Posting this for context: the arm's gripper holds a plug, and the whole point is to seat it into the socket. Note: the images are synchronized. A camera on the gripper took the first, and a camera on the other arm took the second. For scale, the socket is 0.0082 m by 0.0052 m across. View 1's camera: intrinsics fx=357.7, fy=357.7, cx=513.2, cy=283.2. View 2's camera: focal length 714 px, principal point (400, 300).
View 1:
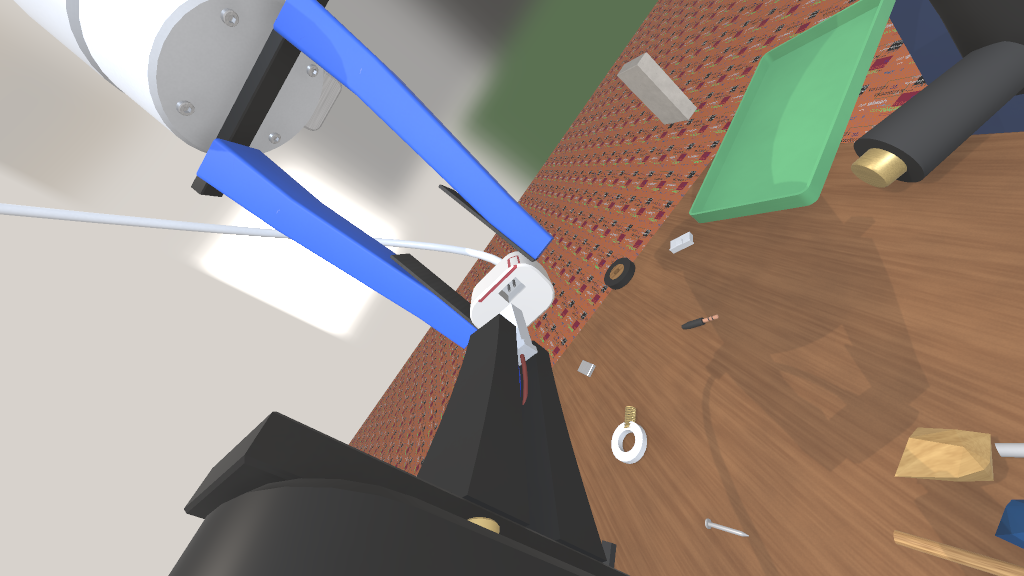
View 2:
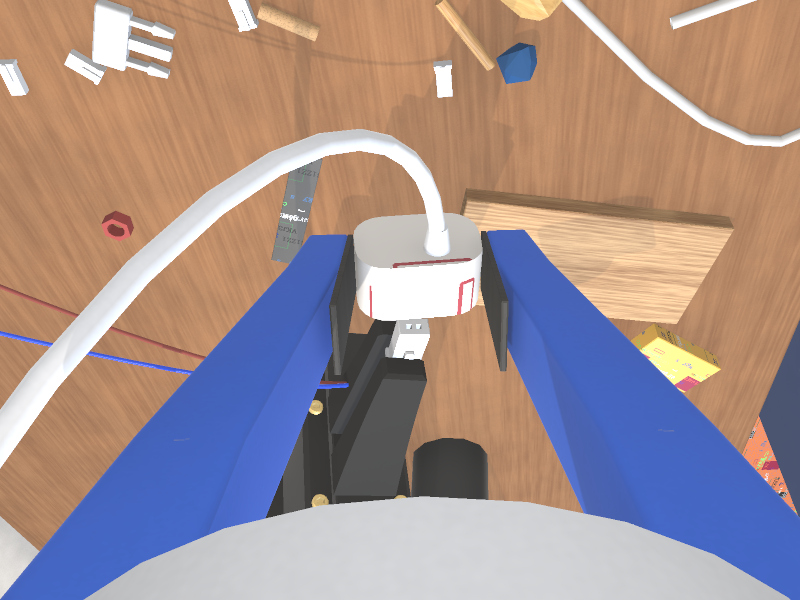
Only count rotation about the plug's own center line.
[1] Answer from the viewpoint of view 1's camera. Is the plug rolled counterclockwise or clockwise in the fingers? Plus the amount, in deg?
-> 0°

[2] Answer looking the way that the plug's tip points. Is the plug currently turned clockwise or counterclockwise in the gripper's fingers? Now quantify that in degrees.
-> 0°

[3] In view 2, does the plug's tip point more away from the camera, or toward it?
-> Toward
